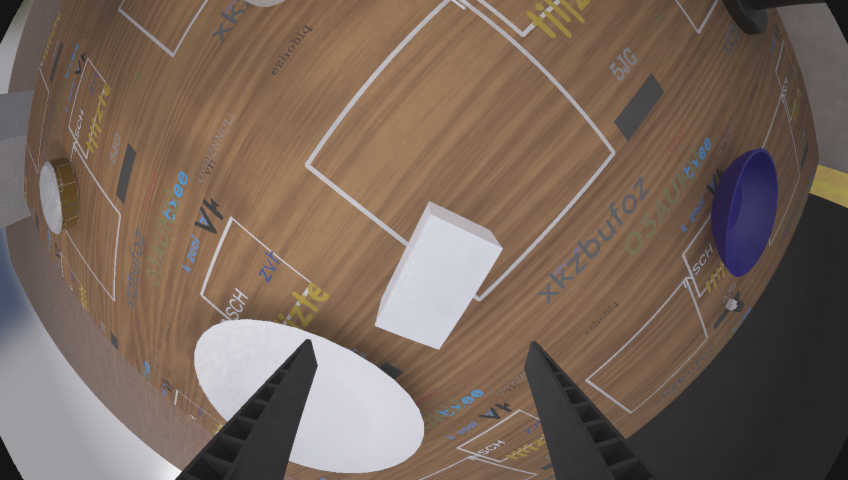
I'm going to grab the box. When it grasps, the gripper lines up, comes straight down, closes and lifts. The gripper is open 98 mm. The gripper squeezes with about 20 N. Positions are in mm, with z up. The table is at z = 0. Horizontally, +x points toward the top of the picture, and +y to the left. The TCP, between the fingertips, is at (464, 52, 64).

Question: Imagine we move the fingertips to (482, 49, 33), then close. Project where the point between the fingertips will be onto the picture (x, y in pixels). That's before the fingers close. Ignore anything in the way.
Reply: (428, 289)

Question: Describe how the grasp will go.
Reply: The fingers miss it, and close on air.

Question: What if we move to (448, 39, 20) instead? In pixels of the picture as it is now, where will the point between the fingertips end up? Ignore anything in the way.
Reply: (443, 327)

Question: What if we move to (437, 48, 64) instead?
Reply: (430, 396)
